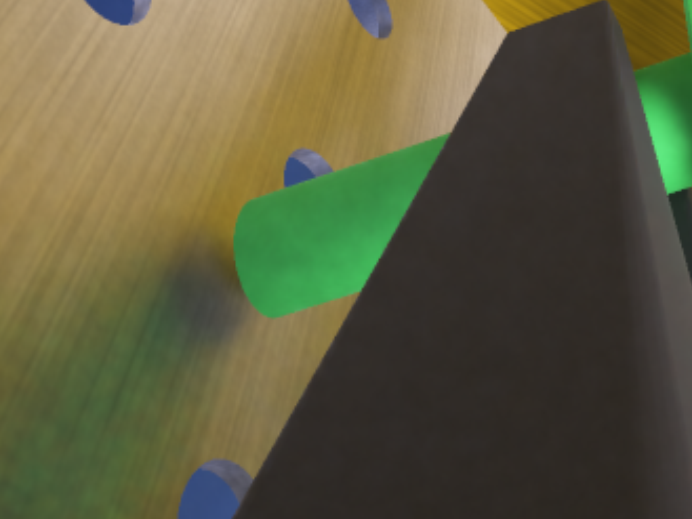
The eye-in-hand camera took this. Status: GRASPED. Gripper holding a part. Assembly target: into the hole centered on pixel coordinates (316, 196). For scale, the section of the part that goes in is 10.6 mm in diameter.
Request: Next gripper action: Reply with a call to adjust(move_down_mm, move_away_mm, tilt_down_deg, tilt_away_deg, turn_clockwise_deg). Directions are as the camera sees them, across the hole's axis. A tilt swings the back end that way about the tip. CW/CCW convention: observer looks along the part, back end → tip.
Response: adjust(-3.1, 17.5, -7, -4, 0)
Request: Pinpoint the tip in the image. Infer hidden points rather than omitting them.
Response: [266, 256]
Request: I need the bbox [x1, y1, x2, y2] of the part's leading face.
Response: [233, 198, 297, 318]
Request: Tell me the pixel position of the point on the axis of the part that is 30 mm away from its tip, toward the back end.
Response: [572, 157]
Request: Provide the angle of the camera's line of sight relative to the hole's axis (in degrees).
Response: 59°
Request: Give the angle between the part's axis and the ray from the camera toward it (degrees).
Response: 60°
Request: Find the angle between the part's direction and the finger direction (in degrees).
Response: 90°
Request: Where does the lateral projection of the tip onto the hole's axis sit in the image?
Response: [345, 182]
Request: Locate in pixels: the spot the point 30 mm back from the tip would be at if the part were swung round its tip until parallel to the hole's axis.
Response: [549, 119]
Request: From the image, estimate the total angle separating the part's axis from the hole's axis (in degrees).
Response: 8°
